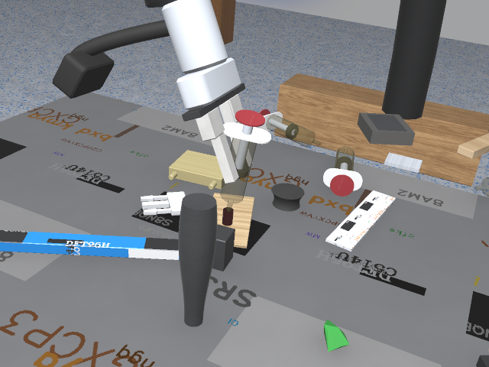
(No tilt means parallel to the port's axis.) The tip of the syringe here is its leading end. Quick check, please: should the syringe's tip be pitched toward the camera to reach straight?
Yes

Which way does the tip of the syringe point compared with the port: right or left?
Left
